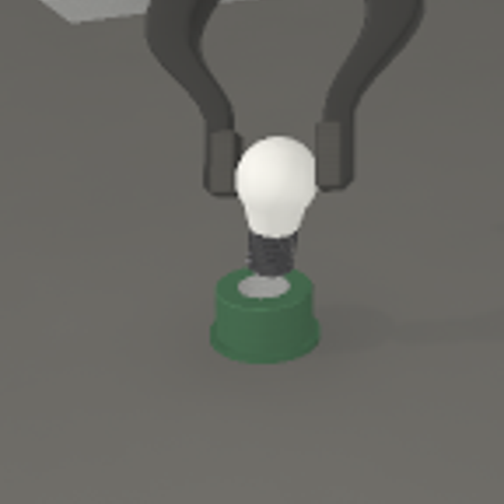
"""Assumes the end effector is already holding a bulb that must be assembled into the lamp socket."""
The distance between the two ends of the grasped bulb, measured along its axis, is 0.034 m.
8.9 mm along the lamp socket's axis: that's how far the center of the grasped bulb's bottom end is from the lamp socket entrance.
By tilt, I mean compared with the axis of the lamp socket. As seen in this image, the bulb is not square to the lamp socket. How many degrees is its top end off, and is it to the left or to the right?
4 degrees, to the right

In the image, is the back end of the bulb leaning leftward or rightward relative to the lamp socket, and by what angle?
Rightward, 4°

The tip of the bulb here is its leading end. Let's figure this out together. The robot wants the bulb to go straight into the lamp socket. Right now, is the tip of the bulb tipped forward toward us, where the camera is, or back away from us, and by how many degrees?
Back away from us, 7 degrees.

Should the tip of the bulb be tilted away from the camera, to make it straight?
No
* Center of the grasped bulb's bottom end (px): x=270, y=265
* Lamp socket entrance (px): x=263, y=286
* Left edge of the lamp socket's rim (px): x=237, y=287
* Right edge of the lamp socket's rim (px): x=289, y=285
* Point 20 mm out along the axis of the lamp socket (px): x=261, y=214
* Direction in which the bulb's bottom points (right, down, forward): [0.06, 0.77, 0.63]
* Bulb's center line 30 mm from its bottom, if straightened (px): x=268, y=151
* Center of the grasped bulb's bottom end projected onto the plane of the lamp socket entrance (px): x=271, y=296
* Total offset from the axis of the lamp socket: 6 mm
